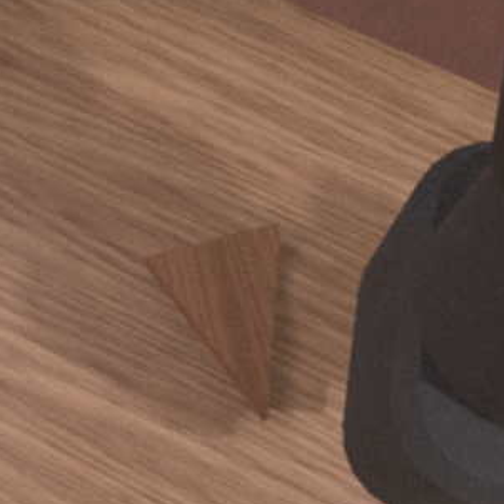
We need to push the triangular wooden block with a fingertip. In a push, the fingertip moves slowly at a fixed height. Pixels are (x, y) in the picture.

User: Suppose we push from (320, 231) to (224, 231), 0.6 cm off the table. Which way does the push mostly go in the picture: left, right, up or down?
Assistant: left

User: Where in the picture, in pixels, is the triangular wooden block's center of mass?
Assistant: (229, 301)

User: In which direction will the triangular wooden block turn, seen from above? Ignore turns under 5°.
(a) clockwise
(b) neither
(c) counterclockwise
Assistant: c
